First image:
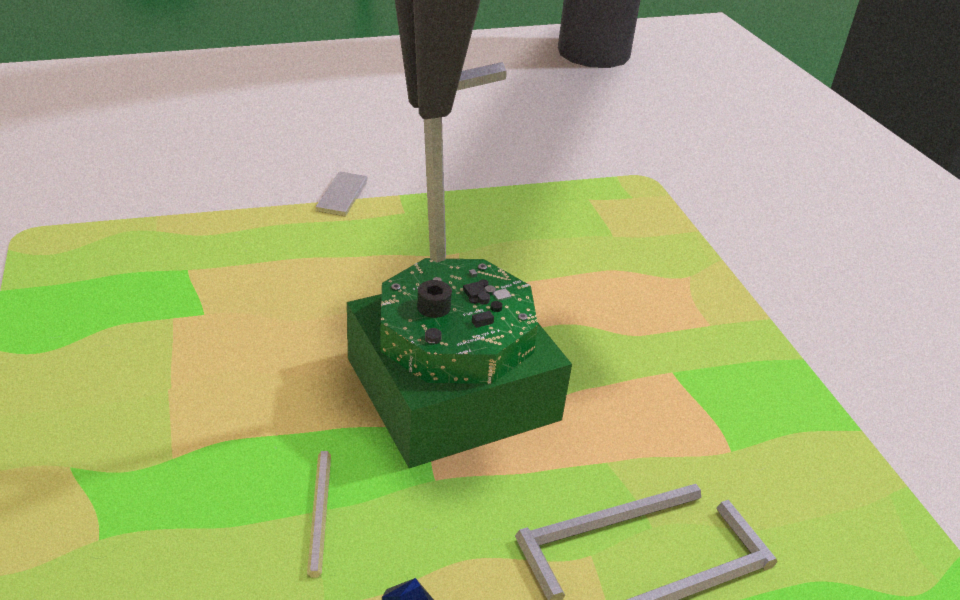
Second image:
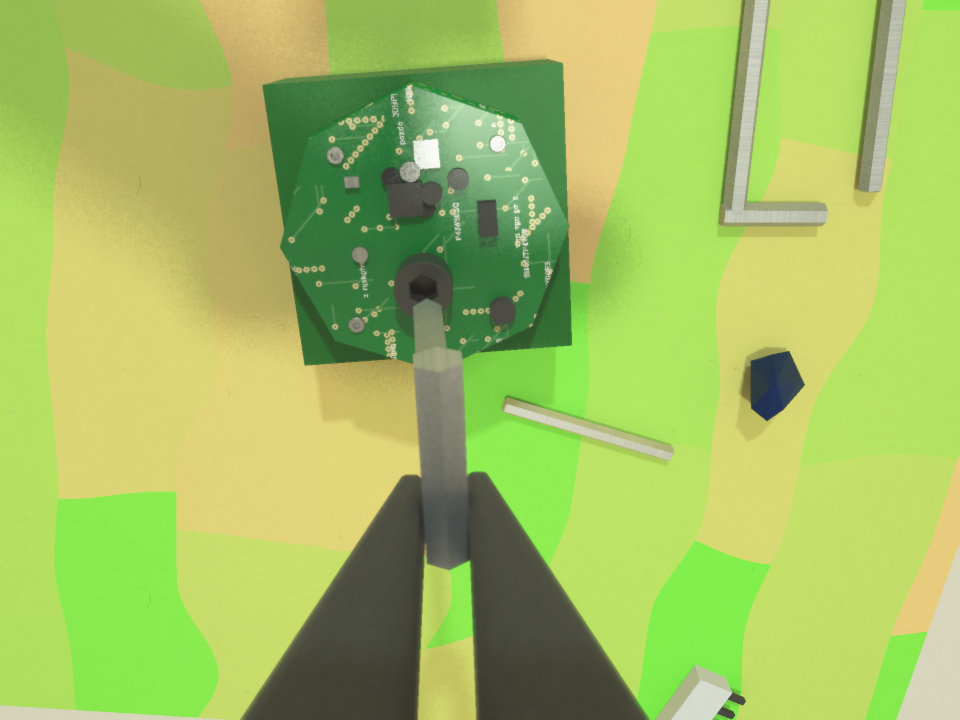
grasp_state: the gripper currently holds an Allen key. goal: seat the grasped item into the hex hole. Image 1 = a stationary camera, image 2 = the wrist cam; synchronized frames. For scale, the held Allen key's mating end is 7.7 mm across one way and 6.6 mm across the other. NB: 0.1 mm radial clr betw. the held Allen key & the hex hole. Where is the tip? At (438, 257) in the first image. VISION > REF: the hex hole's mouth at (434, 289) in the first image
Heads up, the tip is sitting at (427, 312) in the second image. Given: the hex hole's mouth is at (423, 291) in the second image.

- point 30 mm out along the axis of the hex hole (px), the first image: (437, 234)
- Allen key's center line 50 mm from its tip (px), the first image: (434, 162)
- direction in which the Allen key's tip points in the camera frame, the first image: [0.00, 0.73, 0.68]
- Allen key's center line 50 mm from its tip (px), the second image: (436, 418)
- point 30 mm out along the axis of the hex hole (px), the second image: (419, 328)
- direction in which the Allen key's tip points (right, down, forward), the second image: [-0.09, -0.44, 0.89]
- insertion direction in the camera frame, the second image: [-0.03, -0.35, 0.93]
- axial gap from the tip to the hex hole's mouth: 18.8 mm
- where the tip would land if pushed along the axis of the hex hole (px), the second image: (429, 290)
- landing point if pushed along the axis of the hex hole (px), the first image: (436, 291)
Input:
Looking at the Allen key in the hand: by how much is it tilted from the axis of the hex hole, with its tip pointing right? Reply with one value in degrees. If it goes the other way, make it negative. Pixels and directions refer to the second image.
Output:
-4
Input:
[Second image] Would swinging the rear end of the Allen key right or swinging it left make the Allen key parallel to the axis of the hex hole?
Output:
left
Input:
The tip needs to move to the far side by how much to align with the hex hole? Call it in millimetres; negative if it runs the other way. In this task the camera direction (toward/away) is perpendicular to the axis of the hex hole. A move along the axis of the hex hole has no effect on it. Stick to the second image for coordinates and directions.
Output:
0.3
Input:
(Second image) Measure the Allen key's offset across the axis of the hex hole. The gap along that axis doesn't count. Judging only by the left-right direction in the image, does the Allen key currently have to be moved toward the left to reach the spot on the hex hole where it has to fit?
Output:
Yes
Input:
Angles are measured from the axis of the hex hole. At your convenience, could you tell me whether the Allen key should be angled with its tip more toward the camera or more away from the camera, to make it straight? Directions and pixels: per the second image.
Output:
Away
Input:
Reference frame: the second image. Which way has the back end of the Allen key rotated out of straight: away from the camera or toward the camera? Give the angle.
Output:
Away from the camera, 5°
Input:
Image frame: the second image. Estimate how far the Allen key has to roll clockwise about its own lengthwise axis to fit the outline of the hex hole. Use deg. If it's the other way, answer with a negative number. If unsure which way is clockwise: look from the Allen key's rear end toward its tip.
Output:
-2
